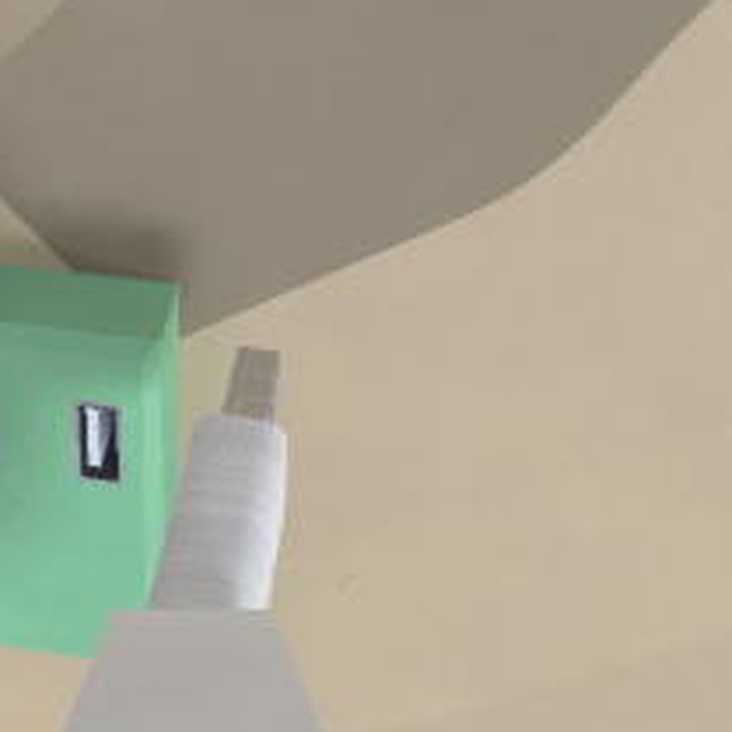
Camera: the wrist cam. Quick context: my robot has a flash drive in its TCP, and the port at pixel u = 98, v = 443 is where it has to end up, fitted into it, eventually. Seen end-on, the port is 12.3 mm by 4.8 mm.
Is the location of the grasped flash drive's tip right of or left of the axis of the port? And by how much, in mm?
Right, 15.9 mm
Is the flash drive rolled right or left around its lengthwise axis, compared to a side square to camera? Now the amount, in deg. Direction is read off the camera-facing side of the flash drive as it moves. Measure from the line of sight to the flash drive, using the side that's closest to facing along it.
Left, 8°
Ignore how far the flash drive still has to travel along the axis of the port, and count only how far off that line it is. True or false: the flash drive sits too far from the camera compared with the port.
False
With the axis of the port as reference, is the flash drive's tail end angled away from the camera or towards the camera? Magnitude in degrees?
Away, 2°
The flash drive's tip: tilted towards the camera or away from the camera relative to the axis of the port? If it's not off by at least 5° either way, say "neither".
neither
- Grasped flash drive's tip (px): x=257, y=389
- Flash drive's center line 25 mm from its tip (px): x=217, y=568
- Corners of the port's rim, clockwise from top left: x=77, y=403, x=116, y=407, x=119, y=482, x=81, y=477
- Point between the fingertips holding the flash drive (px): x=192, y=700
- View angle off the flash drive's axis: 44°
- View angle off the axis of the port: 45°
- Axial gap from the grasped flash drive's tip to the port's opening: 9.7 mm
